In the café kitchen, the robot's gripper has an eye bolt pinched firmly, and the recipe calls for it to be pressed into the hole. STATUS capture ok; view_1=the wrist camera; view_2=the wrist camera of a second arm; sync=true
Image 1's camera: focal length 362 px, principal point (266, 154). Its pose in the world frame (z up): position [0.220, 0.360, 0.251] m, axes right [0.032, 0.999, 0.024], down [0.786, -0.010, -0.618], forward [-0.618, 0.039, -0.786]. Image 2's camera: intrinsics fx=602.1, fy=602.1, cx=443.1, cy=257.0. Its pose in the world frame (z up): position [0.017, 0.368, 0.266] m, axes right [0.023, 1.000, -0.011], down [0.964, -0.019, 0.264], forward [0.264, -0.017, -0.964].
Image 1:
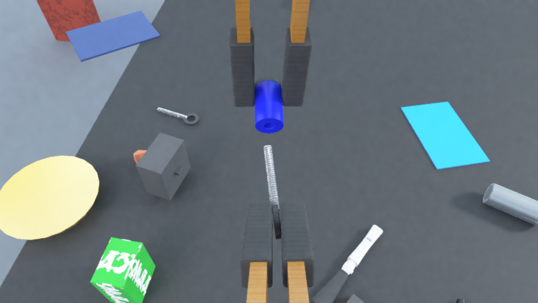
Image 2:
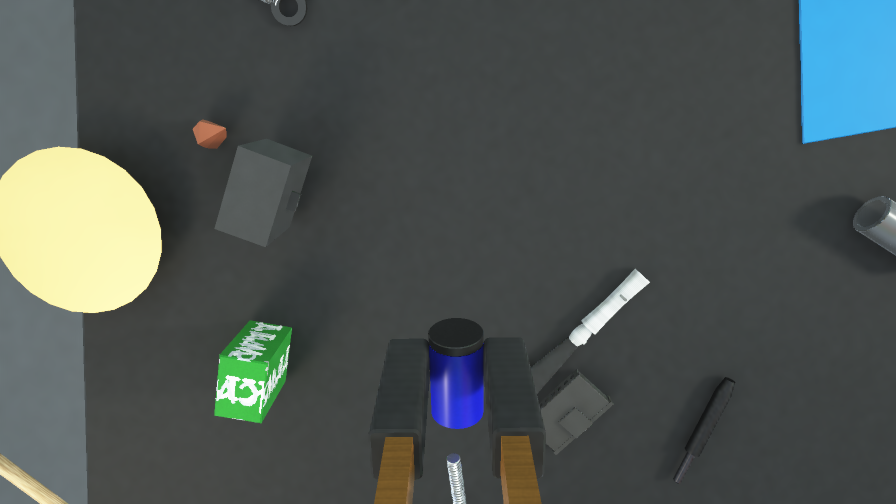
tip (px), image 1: (267, 146)
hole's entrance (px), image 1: (269, 126)
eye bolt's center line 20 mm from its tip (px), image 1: (272, 187)
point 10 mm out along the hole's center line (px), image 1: (270, 143)
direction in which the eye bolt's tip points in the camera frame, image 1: [-0.11, -0.90, 0.42]
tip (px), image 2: (453, 458)
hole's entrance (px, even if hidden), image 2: (457, 410)
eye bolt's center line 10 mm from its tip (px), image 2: (456, 483)
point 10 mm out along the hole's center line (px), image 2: (457, 439)
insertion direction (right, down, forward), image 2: [-0.02, -0.90, -0.44]
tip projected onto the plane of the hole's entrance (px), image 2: (452, 419)
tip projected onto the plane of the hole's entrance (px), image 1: (266, 122)

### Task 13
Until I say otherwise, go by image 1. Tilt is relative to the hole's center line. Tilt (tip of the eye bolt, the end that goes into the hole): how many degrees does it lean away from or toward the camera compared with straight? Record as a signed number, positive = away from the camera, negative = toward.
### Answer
-3°

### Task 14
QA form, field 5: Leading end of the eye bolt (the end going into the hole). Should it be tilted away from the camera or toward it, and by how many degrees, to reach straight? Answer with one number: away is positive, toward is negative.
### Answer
3°

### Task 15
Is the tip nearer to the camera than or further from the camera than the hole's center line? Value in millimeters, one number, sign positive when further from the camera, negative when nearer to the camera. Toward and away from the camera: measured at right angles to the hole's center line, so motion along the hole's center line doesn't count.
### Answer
-3.4

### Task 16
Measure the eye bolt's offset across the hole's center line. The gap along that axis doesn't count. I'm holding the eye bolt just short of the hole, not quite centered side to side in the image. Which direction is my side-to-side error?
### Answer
Leftward.

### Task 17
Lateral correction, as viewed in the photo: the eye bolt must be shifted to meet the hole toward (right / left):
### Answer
Right

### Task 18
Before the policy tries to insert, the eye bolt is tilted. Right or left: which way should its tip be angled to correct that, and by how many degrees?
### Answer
Right, 5 degrees

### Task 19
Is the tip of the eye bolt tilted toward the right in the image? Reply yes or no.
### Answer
no

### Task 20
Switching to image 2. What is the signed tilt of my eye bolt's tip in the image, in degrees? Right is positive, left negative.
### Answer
-5°

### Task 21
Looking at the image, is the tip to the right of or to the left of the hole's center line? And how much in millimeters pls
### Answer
left, 1.4 mm

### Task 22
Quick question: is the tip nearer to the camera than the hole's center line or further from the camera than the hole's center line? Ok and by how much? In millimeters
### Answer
nearer, 3.4 mm

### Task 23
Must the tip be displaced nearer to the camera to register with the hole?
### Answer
no
